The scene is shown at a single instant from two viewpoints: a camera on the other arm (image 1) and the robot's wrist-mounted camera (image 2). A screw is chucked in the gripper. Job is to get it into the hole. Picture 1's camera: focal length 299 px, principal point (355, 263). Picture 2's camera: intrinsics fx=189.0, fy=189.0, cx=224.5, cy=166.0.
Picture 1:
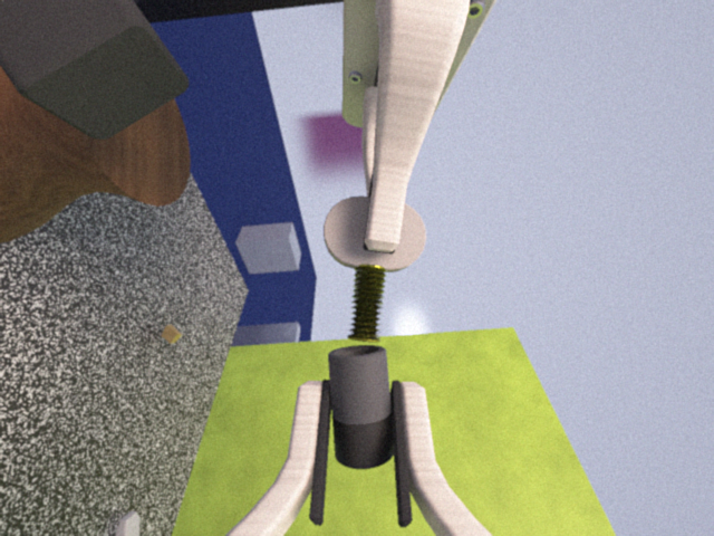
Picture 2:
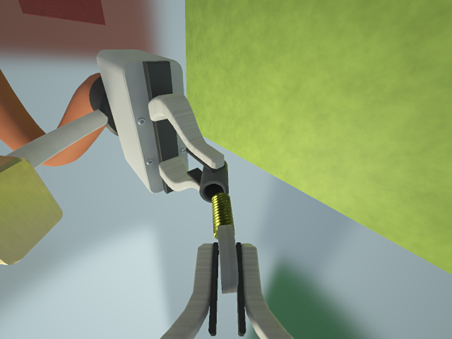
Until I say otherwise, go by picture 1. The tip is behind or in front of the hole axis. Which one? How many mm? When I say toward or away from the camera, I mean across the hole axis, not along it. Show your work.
Picture 1: tip at (363, 340), hole at (356, 350)
Picture 2: tip at (220, 198), hole at (214, 192)
Let g be the gap along the axis, d the offset away from picture 1's camera, and s the offset to the right in picture 1
s ≈ 2.1 mm
In picture 1 it looks 2.6 mm out along the axis: 0.98 g + 0.19 d = 2.6
In picture 2 it looks 3.8 mm across the axis (right is positive): 1.0 d + 0.03 s = 3.8
Solving: g = 1.9 mm, d = 3.7 mm
So: behind, 3.7 mm

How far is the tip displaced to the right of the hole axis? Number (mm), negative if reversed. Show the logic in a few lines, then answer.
Tip at (363, 340), hole at (356, 350)
Gap along the axis ≈ 1.9 mm
Pushed straight in, it lands at (364, 347)
Its miss has a component of 7.6 px to the right
Scale that way ≈ 3.59 px/mm
Offset = 7.6 / 3.59 = 2.1 mm
So: 2.1

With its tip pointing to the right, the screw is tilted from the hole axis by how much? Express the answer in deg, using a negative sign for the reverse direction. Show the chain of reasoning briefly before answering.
Tip at (363, 340)
20 mm back along its center line: (370, 271)
If it were straight, that would be at (358, 270)
The difference has a component of 12.4 px to the right
At about 3.4 px/mm, that's 12.4 / 3.4 = 3.6 mm
Its rear end leans asin(3.6 / 20) = 10° that way, so its tip points to the left
So: -10

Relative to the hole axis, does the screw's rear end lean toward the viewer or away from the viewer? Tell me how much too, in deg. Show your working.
If it were straight, the screw would be seen about 81° from end-on
It's seen about 86° from end-on
Its rear end leans 86 - 81 = 5° away from the viewer, so its tip points toward the viewer
So: away, 5°
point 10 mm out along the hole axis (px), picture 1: (354, 313)
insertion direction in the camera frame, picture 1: [0.08, 0.99, -0.09]
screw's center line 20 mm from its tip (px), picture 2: (224, 232)
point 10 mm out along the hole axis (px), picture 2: (213, 205)
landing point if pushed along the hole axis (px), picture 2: (220, 195)

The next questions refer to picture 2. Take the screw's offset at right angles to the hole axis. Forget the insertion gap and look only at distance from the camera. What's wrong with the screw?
Too far from the camera.

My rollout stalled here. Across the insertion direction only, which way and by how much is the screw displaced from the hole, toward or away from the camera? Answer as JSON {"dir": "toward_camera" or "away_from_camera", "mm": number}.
{"dir": "away_from_camera", "mm": 2.1}
